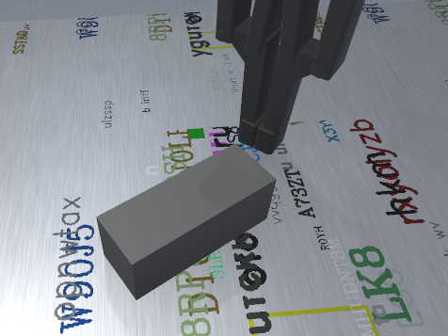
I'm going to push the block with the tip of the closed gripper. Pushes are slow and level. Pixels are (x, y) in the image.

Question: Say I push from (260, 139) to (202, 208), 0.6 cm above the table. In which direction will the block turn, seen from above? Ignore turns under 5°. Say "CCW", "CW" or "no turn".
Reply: no turn
